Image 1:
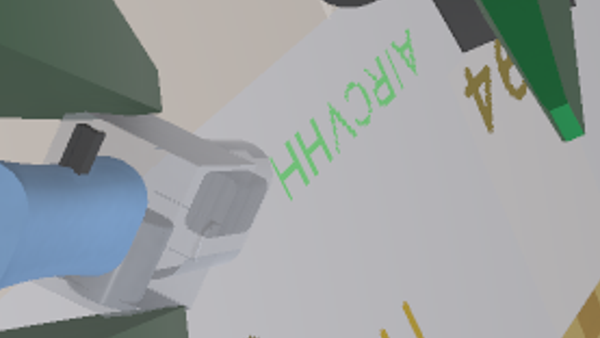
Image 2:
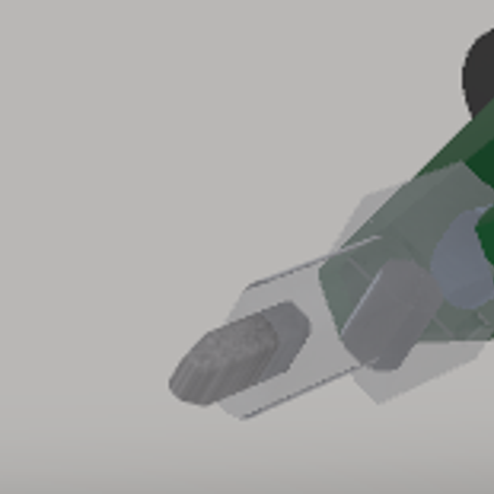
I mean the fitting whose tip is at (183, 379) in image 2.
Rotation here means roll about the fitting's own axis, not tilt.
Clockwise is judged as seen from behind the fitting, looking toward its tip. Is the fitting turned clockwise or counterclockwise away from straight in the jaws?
clockwise
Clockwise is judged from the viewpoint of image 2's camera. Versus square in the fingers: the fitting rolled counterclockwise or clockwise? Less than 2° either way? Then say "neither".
counterclockwise
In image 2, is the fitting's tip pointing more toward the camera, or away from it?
toward
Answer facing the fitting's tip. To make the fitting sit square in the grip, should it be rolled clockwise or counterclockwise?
clockwise
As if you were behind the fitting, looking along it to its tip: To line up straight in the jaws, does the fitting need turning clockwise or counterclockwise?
counterclockwise
